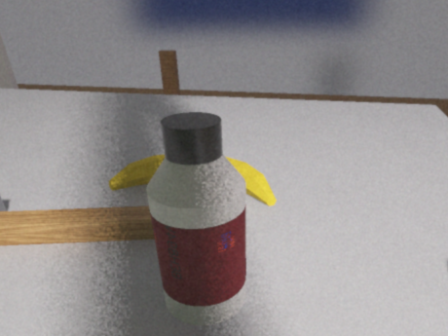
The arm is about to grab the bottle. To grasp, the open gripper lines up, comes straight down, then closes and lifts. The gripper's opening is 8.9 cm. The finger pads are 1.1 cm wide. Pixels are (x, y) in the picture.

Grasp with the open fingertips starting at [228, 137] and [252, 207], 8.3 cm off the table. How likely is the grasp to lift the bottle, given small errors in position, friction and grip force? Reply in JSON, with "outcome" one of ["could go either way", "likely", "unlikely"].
{"outcome": "unlikely"}
